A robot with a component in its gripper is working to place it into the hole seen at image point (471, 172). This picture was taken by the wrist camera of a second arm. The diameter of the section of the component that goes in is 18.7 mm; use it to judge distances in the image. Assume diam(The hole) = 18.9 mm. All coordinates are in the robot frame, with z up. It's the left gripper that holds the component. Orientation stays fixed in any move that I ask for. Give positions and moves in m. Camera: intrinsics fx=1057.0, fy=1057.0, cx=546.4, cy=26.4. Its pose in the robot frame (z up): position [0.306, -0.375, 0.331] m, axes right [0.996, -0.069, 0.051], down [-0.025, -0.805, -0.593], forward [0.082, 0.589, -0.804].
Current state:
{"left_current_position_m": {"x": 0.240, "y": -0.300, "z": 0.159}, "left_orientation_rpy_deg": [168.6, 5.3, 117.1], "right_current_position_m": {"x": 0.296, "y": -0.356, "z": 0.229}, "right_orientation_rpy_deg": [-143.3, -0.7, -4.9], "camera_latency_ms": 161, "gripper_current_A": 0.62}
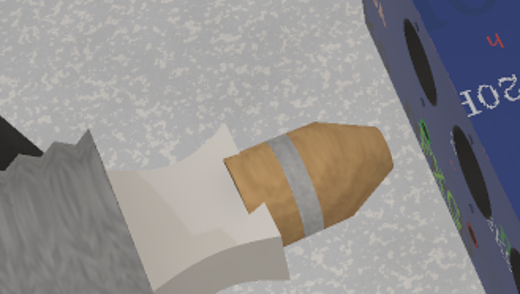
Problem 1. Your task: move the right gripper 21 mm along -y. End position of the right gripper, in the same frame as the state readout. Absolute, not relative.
{"x": 0.296, "y": -0.377, "z": 0.229}
